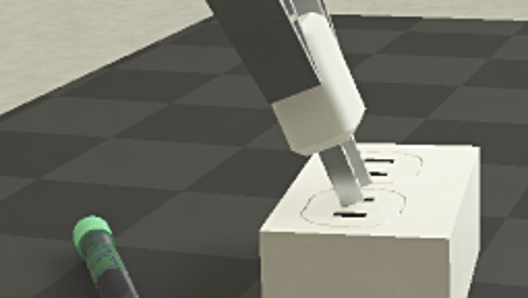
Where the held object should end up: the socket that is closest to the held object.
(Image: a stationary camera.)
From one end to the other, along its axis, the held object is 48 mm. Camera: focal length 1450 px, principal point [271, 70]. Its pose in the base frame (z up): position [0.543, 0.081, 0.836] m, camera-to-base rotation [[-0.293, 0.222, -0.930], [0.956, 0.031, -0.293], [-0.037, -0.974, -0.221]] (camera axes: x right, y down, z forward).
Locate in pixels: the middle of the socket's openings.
[354, 206]
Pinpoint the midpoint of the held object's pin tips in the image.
[358, 195]
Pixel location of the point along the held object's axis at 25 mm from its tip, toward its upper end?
[319, 107]
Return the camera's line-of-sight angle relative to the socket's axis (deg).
71.7 degrees
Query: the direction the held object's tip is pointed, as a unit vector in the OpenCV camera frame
[0.40, 0.91, 0.14]
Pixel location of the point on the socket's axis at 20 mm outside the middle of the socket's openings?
[352, 130]
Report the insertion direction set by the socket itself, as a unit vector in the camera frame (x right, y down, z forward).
[0.04, 0.97, 0.22]
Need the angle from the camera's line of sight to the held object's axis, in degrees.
76.1 degrees
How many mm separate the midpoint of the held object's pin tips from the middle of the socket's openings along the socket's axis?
1 mm
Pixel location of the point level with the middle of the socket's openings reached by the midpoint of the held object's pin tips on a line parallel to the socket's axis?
[358, 200]
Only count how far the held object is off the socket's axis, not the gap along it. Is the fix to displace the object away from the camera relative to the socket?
No
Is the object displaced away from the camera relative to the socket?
Yes
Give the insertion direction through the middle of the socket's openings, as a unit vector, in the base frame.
[0.00, 0.00, -1.00]
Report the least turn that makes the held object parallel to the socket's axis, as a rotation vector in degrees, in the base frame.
[-22, -3, 0]
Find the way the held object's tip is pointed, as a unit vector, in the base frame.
[-0.05, 0.37, -0.93]
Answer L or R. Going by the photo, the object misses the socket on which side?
R
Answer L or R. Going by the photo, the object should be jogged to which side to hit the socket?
L
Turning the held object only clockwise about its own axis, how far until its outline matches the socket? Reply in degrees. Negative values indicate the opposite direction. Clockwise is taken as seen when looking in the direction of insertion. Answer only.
0.0
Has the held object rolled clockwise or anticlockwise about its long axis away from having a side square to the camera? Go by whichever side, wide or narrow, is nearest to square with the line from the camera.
clockwise
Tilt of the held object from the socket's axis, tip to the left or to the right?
right
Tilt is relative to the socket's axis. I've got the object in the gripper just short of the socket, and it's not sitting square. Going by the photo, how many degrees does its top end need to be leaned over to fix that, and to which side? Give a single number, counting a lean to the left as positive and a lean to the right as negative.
-21.7°
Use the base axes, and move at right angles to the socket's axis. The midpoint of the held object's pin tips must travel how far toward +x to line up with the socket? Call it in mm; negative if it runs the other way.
+5
